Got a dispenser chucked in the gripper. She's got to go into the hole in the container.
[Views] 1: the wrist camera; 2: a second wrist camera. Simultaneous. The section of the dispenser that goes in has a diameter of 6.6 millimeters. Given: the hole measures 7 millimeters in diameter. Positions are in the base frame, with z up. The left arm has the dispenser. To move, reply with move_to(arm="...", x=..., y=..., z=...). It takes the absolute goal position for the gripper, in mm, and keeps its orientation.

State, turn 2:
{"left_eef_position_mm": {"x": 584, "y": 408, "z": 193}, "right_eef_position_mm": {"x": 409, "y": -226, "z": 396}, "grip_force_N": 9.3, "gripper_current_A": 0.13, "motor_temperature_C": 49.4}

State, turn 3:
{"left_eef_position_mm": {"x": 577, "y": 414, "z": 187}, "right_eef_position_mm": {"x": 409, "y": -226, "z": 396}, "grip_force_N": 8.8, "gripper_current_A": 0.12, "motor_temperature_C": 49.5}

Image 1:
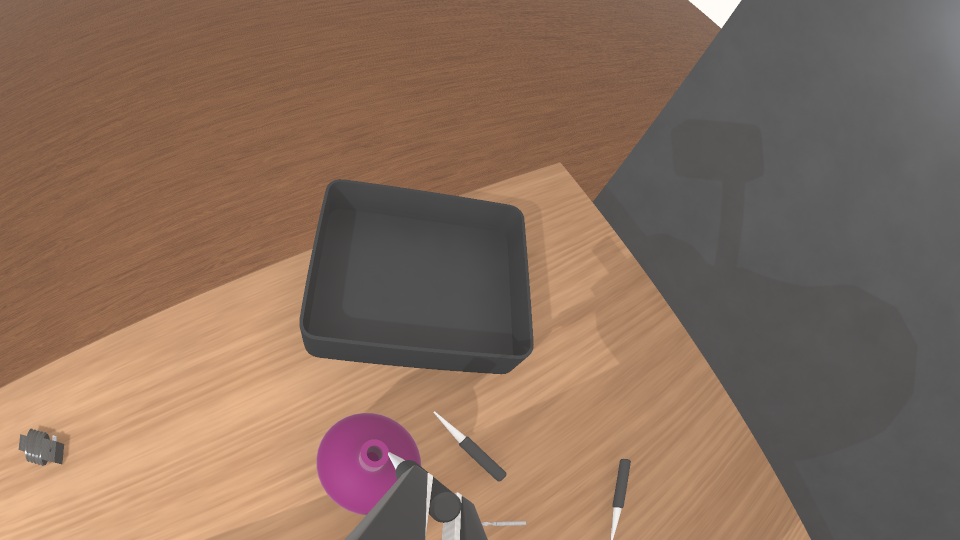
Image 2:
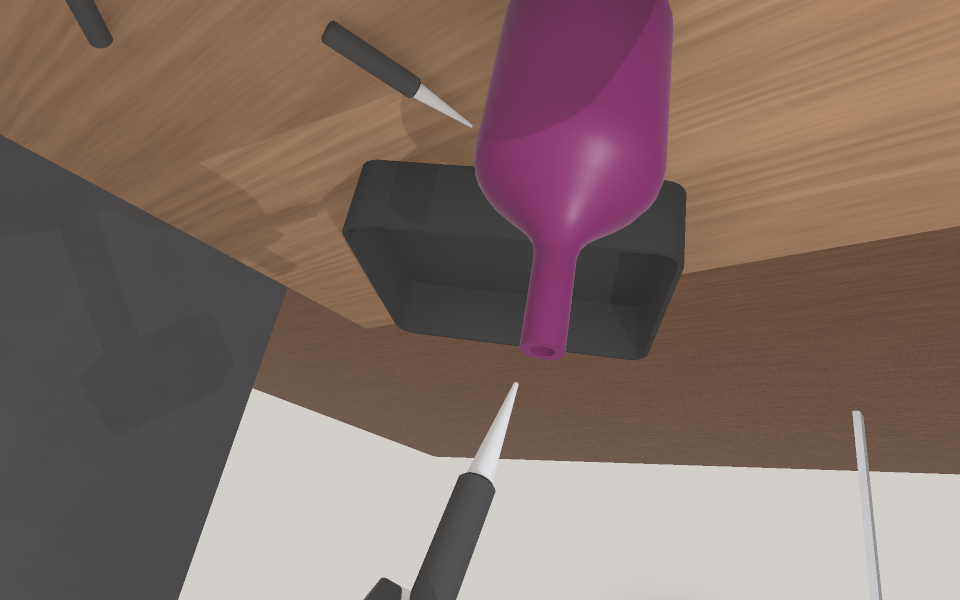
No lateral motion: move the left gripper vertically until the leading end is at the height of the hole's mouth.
move_to(arm="left", x=577, y=414, z=177)
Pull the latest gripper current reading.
0.12 A
